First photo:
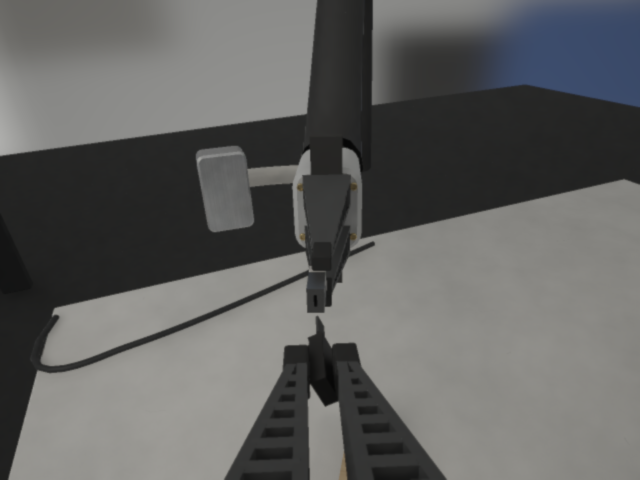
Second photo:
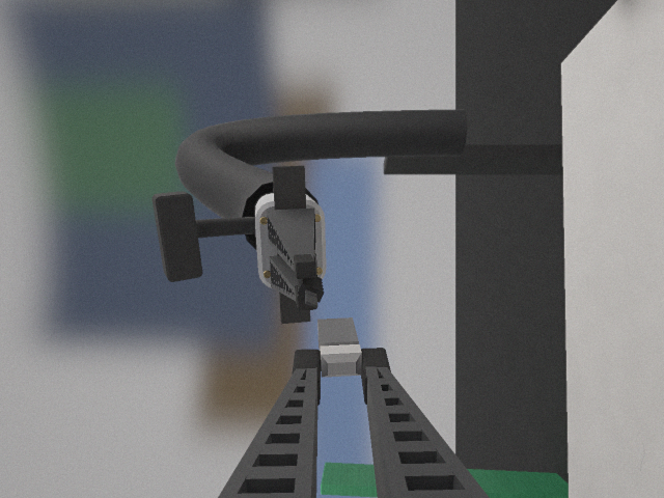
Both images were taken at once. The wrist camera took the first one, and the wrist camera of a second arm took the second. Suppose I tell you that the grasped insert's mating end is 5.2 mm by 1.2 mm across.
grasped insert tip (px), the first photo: [319, 321]
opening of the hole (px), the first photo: [315, 300]
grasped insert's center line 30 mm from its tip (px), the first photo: [324, 377]
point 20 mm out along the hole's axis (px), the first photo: [312, 327]
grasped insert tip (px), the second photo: [311, 304]
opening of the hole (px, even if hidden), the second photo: [335, 328]
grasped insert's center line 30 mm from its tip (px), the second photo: [310, 282]
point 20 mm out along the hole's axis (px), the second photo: [330, 303]
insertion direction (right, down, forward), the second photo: [0.06, 0.33, -0.94]
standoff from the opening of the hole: 26.9 mm
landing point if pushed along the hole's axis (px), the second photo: [313, 338]
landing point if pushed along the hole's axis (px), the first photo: [322, 285]

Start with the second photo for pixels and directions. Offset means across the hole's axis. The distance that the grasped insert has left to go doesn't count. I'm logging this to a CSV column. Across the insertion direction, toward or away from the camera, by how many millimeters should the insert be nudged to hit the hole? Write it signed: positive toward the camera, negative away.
2.6

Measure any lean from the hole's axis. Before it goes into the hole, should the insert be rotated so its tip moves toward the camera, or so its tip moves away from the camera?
It should be rotated so its tip moves away from the camera.

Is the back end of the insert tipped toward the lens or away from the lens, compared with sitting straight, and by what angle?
Away from the lens, 5°

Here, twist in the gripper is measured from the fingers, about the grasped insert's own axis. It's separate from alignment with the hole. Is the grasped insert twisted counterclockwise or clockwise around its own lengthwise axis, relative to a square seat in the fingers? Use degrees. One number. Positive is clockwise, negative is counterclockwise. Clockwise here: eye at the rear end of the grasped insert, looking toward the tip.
-25

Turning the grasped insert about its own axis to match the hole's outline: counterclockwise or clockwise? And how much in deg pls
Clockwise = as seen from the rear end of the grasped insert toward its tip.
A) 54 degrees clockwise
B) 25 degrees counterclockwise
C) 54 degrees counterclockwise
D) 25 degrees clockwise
D
